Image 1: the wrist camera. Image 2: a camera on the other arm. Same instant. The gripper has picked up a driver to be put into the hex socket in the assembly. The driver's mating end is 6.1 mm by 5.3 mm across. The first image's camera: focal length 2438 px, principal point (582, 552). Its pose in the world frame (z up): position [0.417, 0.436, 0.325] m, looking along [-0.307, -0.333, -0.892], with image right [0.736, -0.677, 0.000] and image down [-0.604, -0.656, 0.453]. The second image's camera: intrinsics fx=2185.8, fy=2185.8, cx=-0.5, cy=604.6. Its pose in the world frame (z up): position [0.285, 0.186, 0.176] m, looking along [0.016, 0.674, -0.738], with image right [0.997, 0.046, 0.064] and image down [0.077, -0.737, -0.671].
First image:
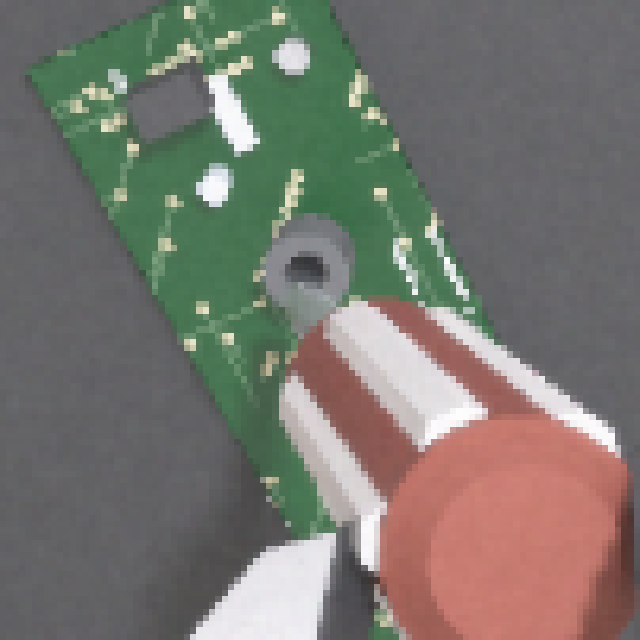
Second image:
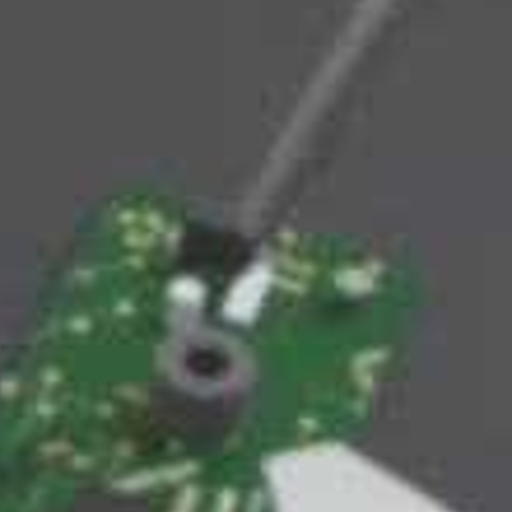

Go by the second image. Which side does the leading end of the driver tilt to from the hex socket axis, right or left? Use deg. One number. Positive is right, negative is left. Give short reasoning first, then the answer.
Leading end at (258, 227)
20 mm back along its center line: (347, 80)
If it were straight, that would be at (288, 70)
The difference has a component of 60.9 px right
At about 9.86 px/mm, that's 60.9 / 9.86 = 6.2 mm
Its rear end leans asin(6.2 / 20) = 18° that way, so its leading end points left
Final answer: -18
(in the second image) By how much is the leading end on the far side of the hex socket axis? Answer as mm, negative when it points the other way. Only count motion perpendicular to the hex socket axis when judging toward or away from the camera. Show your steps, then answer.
The second image: leading end at (258, 227), hex socket at (206, 360)
The first image: leading end at (303, 303), hex socket at (306, 274)
Let g be the gap along the axis, d the offset away from the second image's camera, and s the offset to the right in the second image
s ≈ 3.0 mm
In the second image it looks 15.1 mm out along the axis: 0.76 g + 0.65 d - 0.01 s = 15.1
In the first image it looks 3.7 mm out along the axis: 0.36 g - 0.57 d - 0.74 s = 3.7
Solving: g = 18.7 mm, d = 1.4 mm
Final answer: 1.4
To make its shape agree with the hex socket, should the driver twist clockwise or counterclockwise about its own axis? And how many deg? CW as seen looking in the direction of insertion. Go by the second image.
Unclear from this view: somewhere between 5° clockwise and 26° counterclockwise. I'd look again from closer, or from another side.
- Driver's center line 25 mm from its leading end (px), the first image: (324, 328)
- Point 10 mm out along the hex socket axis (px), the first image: (298, 300)
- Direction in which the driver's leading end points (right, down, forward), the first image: [-0.21, -0.22, 0.95]
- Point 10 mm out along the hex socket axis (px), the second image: (218, 292)
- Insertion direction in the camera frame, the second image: [-0.06, 0.67, 0.74]
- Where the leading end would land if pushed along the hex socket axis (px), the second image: (233, 357)
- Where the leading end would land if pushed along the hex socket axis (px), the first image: (317, 254)
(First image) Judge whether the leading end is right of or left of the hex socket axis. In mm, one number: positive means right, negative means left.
0.7
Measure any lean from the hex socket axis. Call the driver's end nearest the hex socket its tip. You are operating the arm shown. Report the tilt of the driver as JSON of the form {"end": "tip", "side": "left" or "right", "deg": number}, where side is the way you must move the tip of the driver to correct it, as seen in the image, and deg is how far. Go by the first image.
{"end": "tip", "side": "right", "deg": 7}
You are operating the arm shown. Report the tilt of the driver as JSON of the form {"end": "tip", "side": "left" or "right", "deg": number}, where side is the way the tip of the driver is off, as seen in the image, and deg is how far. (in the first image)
{"end": "tip", "side": "left", "deg": 7}
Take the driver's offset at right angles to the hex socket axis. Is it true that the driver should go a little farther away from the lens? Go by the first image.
Yes
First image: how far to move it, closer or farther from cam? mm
farther, 3.3 mm
